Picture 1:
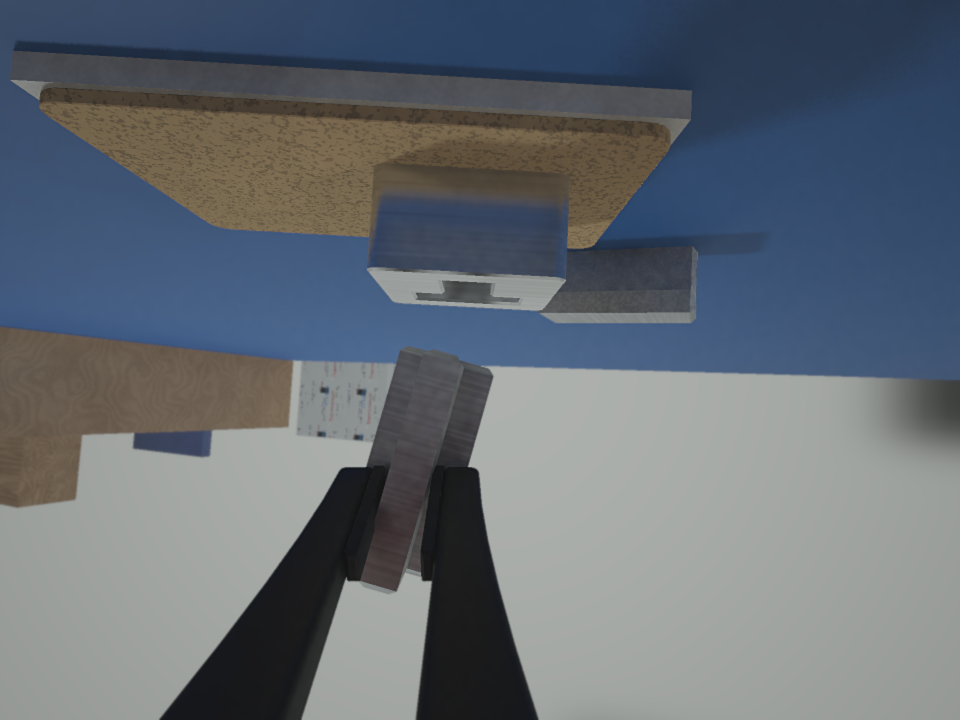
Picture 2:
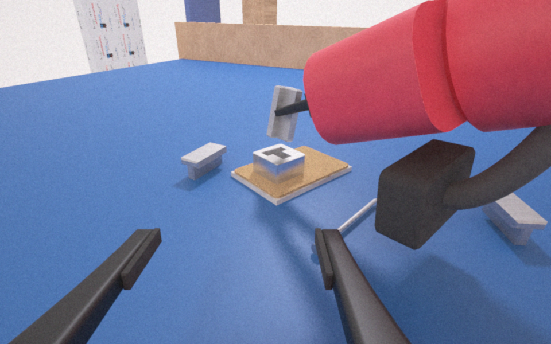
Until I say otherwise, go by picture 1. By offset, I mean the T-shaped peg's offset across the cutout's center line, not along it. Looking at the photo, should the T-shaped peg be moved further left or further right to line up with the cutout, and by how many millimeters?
Further right, 2.9 mm
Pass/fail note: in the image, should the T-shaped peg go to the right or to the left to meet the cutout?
To the right
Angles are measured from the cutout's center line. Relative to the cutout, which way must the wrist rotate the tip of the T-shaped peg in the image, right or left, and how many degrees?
Left, 12.8 degrees
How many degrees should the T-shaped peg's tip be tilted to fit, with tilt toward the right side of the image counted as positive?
-12.8°
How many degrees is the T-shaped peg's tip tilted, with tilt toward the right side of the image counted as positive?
12.8°
